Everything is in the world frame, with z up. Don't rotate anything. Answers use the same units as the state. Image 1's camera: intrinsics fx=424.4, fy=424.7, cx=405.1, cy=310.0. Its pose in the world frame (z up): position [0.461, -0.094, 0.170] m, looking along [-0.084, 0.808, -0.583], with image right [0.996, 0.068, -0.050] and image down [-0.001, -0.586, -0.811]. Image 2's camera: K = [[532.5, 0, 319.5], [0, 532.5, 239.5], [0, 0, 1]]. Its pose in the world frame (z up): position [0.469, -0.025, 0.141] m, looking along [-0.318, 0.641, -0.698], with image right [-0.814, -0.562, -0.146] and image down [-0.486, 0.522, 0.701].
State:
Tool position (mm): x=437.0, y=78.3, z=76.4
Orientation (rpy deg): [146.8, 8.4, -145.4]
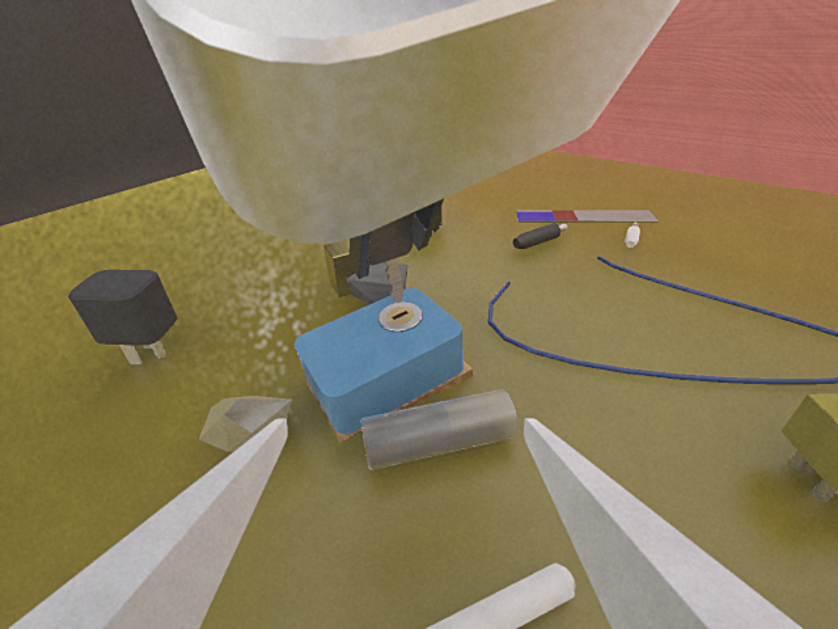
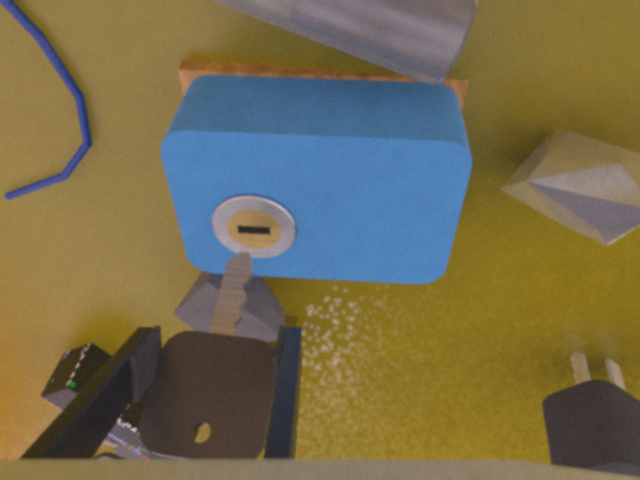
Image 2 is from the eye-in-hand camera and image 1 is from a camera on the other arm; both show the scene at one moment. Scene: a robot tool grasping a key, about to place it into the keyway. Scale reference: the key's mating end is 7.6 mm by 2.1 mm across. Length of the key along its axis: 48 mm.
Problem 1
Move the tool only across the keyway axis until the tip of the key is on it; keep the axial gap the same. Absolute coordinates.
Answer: x=437.9, y=74.1, z=76.3
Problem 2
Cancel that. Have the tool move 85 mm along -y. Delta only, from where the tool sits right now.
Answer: x=0.0, y=-85.0, z=0.0
